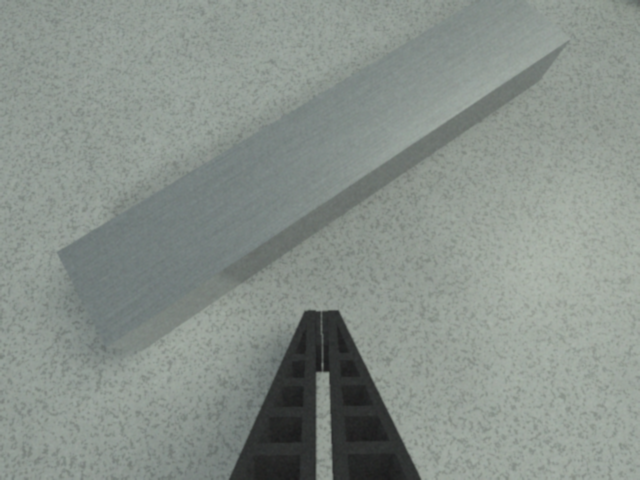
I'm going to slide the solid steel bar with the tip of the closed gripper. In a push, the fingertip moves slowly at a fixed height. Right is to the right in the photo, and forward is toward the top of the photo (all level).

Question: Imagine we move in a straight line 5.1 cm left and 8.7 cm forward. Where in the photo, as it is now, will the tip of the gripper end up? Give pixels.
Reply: (209, 130)

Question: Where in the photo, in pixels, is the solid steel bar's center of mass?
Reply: (338, 152)

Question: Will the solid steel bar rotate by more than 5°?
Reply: Yes.
